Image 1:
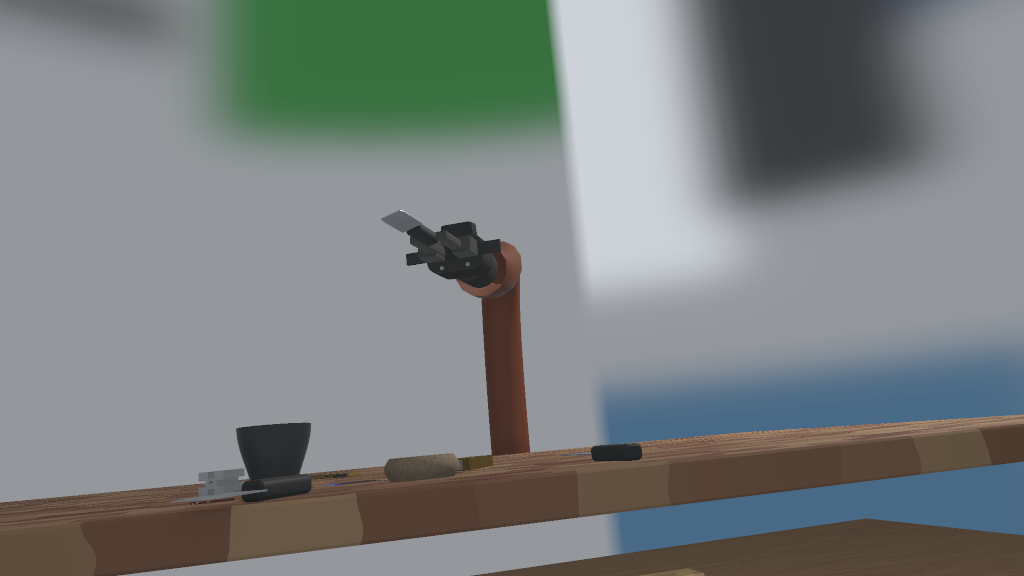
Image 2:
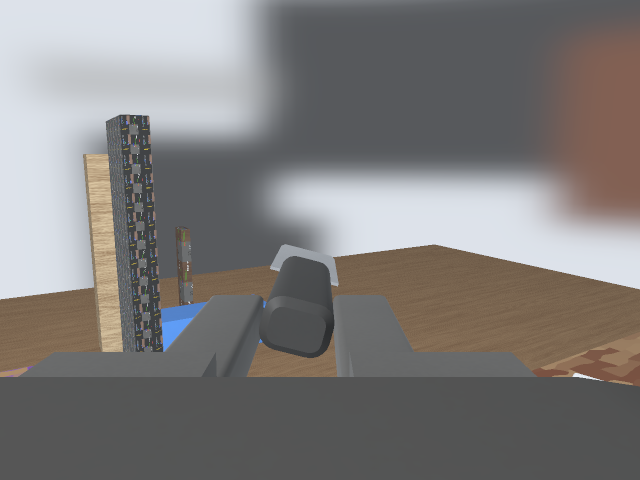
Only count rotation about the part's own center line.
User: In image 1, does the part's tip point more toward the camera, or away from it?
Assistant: toward
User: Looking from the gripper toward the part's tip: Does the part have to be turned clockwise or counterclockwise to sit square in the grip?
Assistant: counterclockwise
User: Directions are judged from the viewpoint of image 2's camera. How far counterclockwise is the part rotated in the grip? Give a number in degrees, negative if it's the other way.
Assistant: -14.7
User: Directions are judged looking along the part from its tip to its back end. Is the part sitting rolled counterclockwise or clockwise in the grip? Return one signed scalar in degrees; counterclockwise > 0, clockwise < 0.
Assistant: 14.7
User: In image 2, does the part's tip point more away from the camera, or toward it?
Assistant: away
